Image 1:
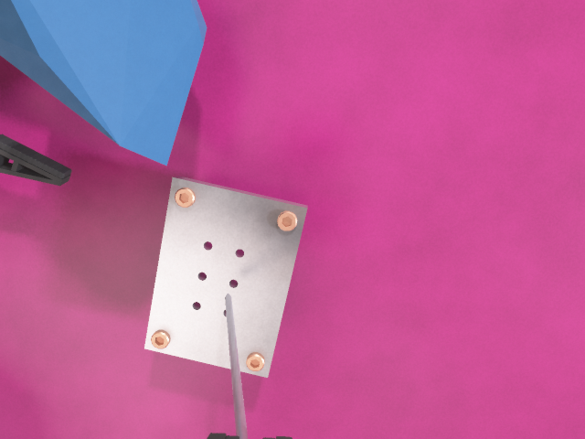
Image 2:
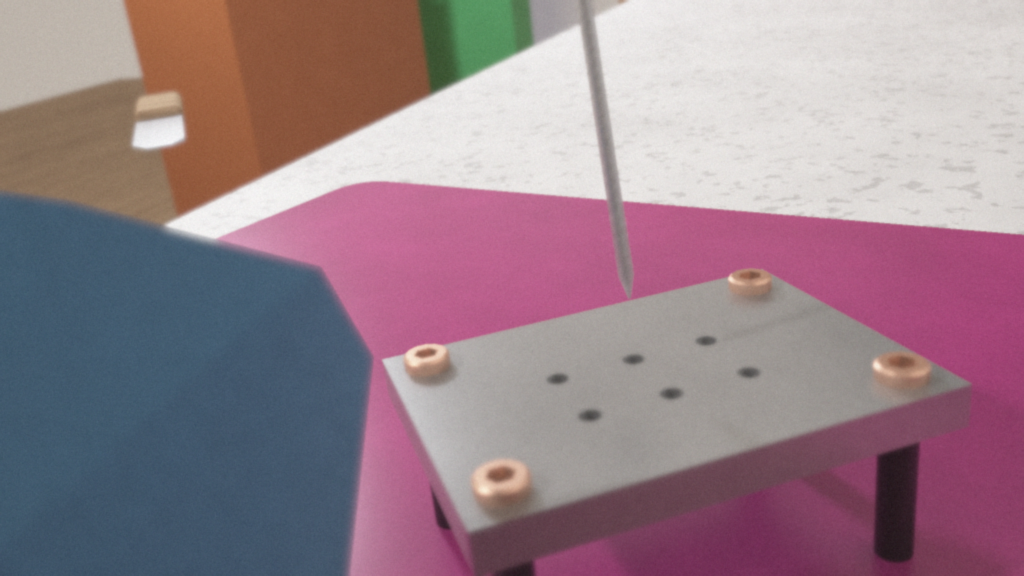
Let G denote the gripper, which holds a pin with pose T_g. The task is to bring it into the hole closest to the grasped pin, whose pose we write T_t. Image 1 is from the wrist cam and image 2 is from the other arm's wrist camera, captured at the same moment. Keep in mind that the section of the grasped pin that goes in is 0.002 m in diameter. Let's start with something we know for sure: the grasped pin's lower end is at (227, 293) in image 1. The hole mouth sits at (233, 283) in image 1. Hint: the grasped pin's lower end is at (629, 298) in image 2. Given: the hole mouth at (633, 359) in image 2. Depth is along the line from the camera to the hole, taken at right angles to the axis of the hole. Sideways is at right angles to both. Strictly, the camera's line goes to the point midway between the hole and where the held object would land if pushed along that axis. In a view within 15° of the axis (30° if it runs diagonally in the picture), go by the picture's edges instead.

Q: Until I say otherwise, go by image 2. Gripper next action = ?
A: Tilt the pin's rear end 5 degrees right and 15 degrees closer to the camera, pivoting on its tip. Then slide it straight in.
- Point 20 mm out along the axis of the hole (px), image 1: (219, 307)
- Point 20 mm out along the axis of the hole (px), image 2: (623, 218)
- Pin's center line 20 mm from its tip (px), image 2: (606, 146)
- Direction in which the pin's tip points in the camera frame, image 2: [0.16, 0.98, 0.11]
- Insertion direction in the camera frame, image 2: [0.11, 0.92, 0.37]
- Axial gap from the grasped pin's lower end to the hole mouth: 9 mm
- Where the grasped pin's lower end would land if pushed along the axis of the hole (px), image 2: (633, 359)
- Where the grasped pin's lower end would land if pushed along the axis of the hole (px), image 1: (233, 283)
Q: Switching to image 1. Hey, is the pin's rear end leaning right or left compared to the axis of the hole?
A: Right
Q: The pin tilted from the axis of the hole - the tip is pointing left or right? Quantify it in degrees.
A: 15 degrees left
